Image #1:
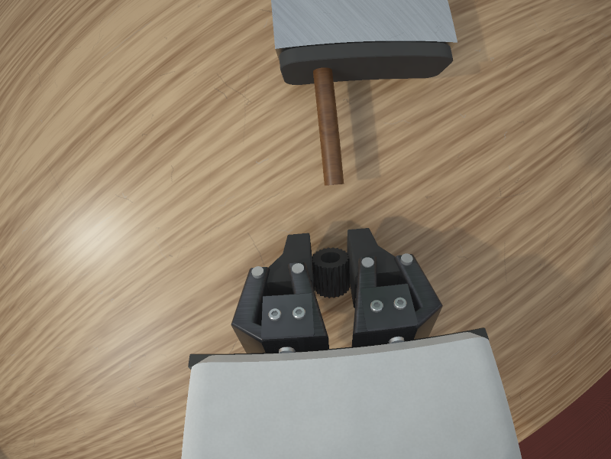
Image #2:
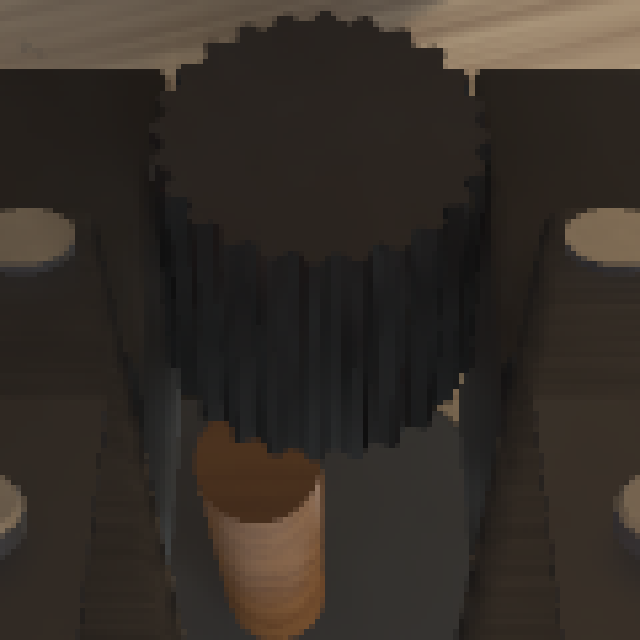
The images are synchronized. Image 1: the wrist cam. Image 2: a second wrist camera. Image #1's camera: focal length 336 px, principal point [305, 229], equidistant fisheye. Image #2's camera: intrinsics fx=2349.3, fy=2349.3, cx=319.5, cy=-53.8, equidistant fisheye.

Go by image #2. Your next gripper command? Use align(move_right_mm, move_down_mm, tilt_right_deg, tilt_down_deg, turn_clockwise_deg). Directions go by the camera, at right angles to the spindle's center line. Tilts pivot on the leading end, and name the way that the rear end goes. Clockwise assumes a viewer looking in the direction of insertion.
align(-4.2, -0.1, 0, 21, 0)
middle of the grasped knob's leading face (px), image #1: [330, 257]
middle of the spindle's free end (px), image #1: [334, 184]
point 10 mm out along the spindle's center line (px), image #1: [336, 208]
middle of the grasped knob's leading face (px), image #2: [320, 334]
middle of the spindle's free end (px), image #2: [257, 462]
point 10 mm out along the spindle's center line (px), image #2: [252, 425]
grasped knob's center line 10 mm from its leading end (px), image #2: [320, 212]
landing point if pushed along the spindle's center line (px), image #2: [323, 464]
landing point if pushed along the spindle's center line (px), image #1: [324, 185]
